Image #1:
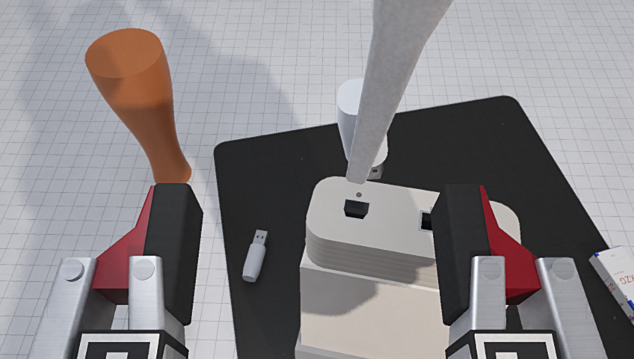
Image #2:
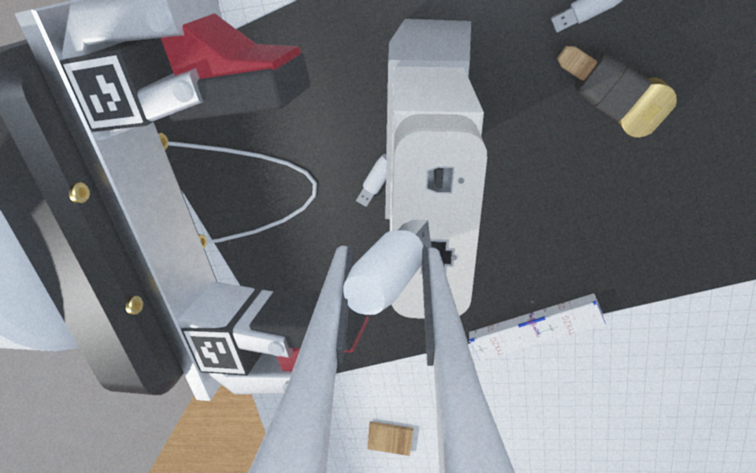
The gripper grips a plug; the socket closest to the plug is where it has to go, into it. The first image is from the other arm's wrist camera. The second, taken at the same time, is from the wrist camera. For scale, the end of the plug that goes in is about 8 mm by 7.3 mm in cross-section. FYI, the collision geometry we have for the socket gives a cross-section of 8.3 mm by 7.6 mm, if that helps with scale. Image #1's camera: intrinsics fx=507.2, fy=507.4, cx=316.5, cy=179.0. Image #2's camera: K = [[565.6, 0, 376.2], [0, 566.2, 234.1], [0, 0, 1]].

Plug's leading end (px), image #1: [369, 168]
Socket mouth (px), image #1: [355, 209]
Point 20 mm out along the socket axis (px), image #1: [360, 168]
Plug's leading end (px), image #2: [417, 233]
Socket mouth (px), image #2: [439, 180]
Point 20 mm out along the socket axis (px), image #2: [444, 209]
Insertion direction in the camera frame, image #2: [0.03, -0.49, 0.87]
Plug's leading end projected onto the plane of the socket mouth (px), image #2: [414, 188]
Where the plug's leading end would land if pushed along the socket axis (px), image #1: [361, 229]

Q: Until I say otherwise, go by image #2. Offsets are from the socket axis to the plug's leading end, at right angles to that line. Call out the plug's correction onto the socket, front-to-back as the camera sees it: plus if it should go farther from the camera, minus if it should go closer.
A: -1.8 mm

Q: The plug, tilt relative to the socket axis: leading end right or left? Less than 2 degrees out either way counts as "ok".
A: Right

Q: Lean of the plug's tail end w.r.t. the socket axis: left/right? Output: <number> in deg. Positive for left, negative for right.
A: 19

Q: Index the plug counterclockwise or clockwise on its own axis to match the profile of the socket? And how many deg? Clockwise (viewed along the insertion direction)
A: Clockwise, 10 degrees

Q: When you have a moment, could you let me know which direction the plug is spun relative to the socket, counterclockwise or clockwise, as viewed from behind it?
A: Counterclockwise

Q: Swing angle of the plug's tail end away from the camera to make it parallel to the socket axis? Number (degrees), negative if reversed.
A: 10

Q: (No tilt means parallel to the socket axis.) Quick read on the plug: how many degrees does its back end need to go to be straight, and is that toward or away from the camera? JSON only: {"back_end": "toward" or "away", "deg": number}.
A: {"back_end": "away", "deg": 10}

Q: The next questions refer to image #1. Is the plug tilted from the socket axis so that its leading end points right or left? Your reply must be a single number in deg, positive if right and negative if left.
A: 7

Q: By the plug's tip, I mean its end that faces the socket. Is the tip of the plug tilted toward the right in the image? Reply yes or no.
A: yes
